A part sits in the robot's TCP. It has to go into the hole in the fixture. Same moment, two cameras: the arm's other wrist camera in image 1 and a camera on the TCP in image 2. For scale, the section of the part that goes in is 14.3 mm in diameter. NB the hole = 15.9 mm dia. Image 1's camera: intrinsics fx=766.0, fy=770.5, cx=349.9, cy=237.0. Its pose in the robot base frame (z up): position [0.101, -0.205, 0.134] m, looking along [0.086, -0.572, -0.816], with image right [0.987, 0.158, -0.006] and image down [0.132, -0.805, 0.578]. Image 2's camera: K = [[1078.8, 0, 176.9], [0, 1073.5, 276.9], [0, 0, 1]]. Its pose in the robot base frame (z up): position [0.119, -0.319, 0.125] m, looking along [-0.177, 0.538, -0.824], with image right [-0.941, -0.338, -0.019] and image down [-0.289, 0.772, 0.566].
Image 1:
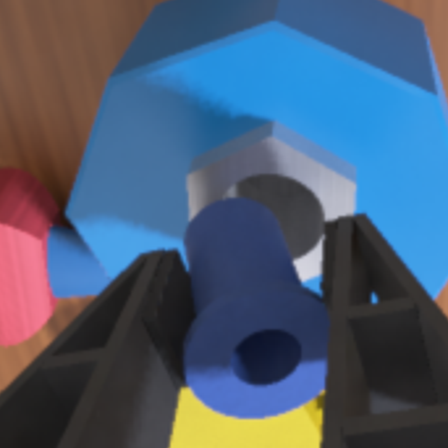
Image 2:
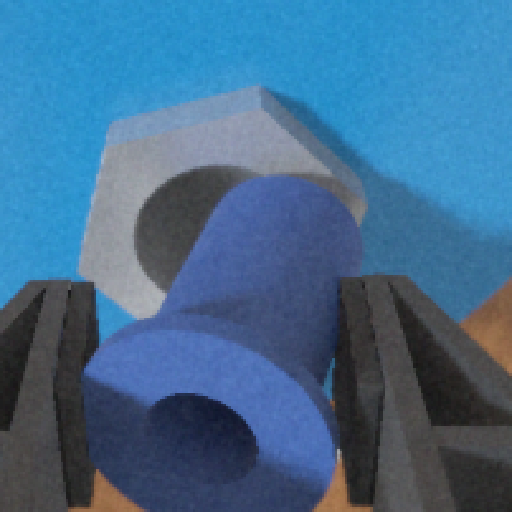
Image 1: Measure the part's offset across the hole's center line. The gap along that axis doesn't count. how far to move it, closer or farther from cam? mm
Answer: closer, 3.3 mm
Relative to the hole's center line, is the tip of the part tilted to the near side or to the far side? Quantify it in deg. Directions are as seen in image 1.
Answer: 7 degrees to the far side
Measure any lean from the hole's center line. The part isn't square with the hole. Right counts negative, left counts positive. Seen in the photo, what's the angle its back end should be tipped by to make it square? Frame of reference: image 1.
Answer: 15°
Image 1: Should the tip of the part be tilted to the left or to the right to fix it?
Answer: The tip should be tilted to the right.
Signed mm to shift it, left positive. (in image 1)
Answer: -5.0 mm
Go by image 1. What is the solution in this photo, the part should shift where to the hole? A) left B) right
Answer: B
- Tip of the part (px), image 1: (232, 240)
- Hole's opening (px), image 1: (271, 220)
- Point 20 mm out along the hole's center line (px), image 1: (257, 309)
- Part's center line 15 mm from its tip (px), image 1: (249, 299)
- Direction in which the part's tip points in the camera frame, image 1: [-0.27, -0.51, 0.81]
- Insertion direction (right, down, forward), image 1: [0.01, -0.58, 0.82]
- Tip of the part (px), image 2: (285, 244)
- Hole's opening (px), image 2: (219, 240)
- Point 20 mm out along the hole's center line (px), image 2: (222, 378)
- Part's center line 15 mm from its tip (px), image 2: (243, 341)
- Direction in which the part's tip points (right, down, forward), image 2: [0.30, -0.54, 0.78]
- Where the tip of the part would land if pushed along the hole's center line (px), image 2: (283, 231)
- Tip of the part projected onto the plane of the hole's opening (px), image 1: (234, 231)
